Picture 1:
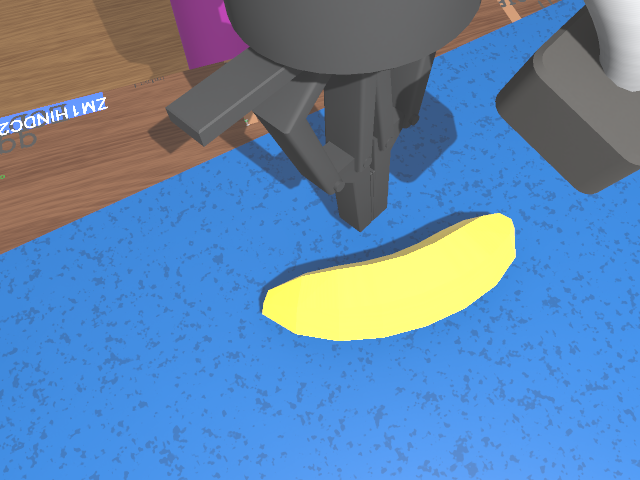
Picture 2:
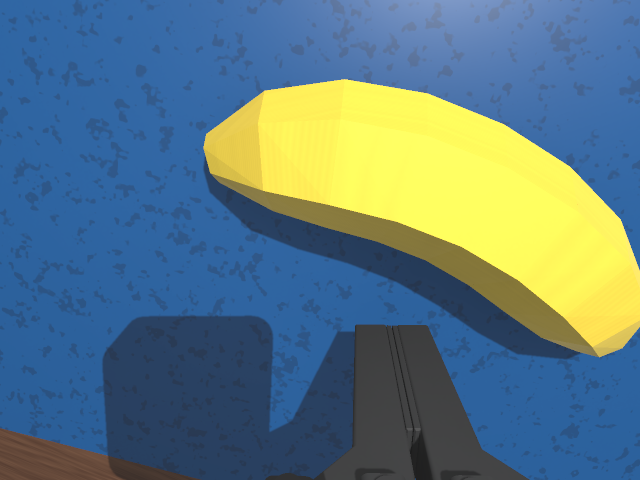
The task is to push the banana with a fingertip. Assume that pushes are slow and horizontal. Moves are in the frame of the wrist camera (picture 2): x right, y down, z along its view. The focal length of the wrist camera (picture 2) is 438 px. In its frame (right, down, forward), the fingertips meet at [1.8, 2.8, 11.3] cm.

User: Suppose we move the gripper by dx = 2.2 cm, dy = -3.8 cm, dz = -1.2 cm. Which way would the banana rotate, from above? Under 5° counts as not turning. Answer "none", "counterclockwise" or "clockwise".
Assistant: counterclockwise

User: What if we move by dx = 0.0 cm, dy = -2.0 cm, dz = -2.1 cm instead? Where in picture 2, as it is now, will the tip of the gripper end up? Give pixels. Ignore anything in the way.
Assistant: [406, 276]
